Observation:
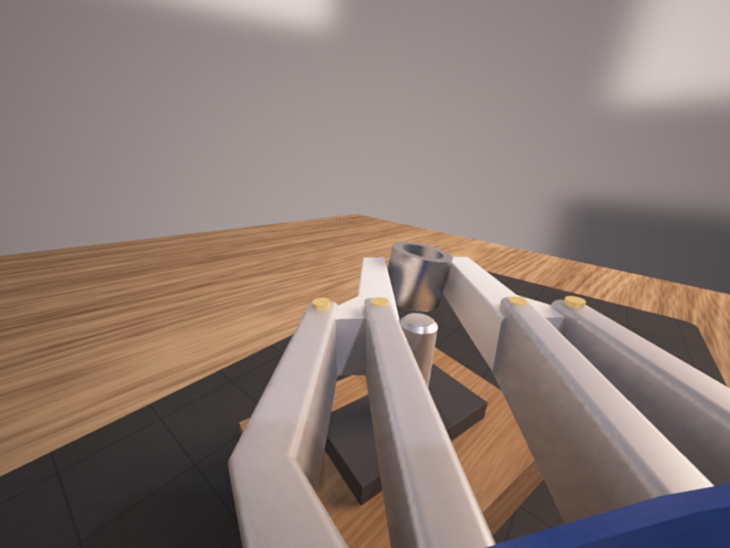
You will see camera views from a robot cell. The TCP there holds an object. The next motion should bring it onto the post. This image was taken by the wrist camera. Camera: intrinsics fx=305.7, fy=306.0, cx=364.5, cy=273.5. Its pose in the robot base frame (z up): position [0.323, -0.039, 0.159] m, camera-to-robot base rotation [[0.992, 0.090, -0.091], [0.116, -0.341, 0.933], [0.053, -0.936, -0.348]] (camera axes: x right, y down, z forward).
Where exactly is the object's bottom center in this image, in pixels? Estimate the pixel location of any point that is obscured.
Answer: (410, 297)
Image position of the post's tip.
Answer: (419, 319)
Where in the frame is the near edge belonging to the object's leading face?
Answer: (408, 309)
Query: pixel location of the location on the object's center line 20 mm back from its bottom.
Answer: (422, 252)
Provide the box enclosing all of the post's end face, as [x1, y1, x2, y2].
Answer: [405, 313, 433, 327]
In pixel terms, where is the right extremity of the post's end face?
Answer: (433, 321)
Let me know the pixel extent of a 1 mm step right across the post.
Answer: 2.3
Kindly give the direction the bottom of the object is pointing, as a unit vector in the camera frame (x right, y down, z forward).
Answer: [-0.18, 0.92, 0.35]
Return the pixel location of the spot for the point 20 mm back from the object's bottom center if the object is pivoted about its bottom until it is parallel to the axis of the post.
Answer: (415, 251)
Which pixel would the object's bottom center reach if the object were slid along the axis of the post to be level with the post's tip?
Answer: (407, 320)
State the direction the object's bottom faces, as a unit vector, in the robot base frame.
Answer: [-0.13, -0.01, -0.99]
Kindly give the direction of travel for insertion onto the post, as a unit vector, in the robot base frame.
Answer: [0.00, 0.00, -1.00]
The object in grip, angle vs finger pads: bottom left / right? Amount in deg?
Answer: left, 10 degrees
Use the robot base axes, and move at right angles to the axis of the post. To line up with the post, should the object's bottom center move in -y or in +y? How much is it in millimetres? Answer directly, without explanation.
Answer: +y, 2.0 mm
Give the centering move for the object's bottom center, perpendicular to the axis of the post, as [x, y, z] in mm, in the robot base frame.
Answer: [5.0, 2.0, 0.0]
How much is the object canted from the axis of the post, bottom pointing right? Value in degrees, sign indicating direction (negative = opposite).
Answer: -7
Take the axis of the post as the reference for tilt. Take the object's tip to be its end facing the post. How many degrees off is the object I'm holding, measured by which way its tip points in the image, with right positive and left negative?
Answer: -7°
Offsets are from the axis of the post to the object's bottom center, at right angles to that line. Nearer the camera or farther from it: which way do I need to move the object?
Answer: Farther from it.
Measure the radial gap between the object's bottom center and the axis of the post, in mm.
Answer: 5.4 mm
